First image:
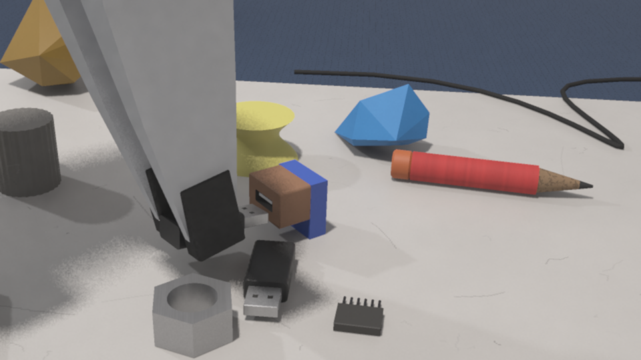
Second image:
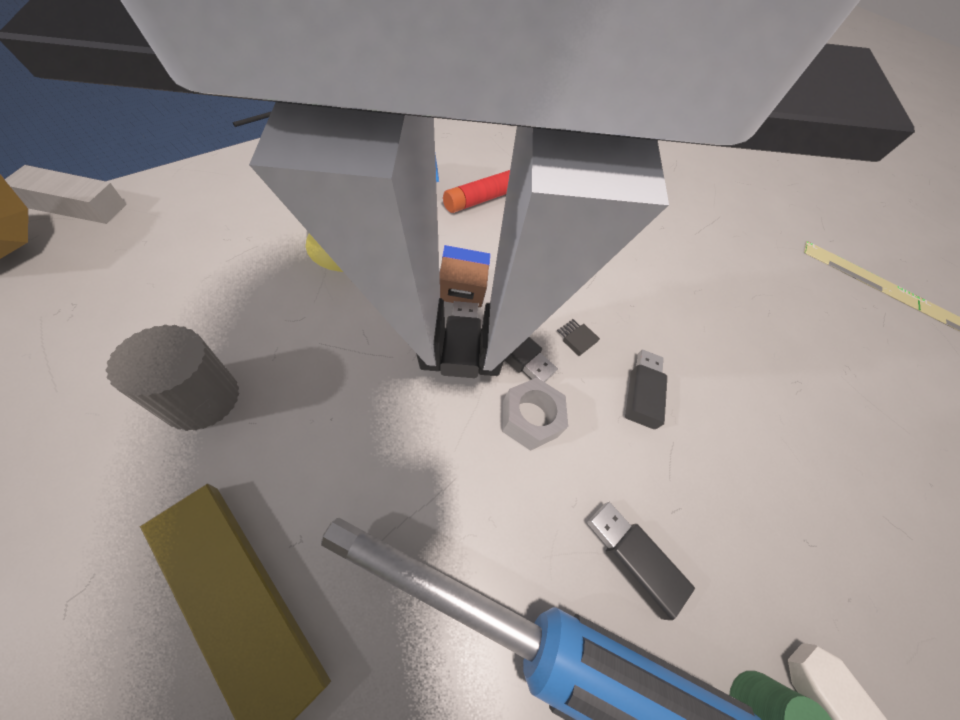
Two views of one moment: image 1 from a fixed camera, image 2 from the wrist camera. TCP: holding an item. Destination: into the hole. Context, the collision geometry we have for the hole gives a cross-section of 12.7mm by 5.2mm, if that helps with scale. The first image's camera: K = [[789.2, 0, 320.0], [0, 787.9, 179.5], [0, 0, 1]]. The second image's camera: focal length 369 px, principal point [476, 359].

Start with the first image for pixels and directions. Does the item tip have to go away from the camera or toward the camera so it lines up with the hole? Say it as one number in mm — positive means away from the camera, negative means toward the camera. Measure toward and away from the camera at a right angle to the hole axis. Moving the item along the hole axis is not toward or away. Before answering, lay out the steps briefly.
The first image: tip at [260, 213], hole at [263, 200]
The second image: tip at [465, 305], hole at [460, 294]
Let g be the gap along the axis, d the offset away from the first image's camera, and s the offset downward in the first image
s ≈ 4.4 mm
In the first image it looks 2.8 mm out along the axis: 0.88 g + 0.47 d = 2.8
In the second image it looks 3.2 mm across the axis (right is positive): -0.86 d + 0.51 s = 3.2
Solving: g = 3.8 mm, d = -1.1 mm
=> 1.1

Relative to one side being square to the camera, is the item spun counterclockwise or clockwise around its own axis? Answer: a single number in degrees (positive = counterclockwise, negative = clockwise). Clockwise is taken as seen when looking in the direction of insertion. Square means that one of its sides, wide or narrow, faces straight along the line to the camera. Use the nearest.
-25

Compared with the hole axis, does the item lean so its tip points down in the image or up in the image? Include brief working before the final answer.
Tip at [260, 213]
30 mm back along its center line: [193, 227]
If it were straight, that would be at [192, 233]
The difference has a component of 6.2 px up in the image
At about 2.64 px/mm, that's 6.2 / 2.64 = 2.3 mm
Its rear end leans asin(2.3 / 30) = 4° that way, so its tip points down in the image
=> Down

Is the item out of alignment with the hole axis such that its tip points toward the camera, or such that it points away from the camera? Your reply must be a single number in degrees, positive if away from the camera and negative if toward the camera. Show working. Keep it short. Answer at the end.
If it were straight, the item would be seen about 62° from end-on
It's seen about 59° from end-on
Its rear end leans 62 - 59 = 3° toward the camera, so its tip points away from the camera
=> 3

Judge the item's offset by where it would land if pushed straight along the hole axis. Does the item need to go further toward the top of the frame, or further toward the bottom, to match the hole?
Further toward the top

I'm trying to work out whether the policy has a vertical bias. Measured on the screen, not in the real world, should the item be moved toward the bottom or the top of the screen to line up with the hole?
Top

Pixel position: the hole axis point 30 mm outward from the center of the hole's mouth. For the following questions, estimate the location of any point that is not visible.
[197, 220]

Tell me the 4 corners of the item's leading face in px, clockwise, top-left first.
[252, 203], [268, 212], [268, 223], [251, 213]

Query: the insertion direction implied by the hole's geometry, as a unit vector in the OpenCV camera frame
[0.81, -0.24, 0.54]

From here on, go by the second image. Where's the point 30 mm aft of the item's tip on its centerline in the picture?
[461, 352]

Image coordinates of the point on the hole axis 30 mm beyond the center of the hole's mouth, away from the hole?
[453, 344]

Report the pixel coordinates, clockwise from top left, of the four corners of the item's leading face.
[453, 300], [478, 302], [477, 309], [453, 307]

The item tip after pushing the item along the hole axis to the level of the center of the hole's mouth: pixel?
[466, 299]

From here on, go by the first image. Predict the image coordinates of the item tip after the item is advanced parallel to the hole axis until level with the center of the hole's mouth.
[268, 210]
